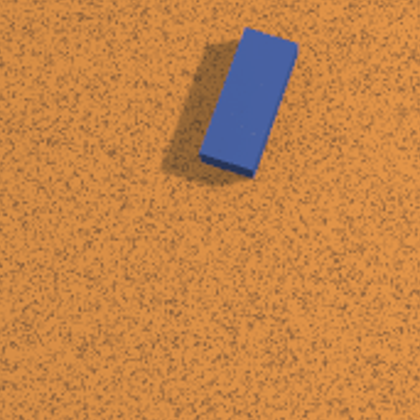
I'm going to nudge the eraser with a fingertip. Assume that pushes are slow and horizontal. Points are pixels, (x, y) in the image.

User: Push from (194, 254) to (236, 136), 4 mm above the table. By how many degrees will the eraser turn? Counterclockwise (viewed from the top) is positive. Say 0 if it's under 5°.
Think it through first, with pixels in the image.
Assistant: In the image, it goes mostly up.
The center of mass is at (249, 102).
The push's line passes through the center of mass.
Pushing up, through the center of mass, slides it with almost no turn.
Answer: 0
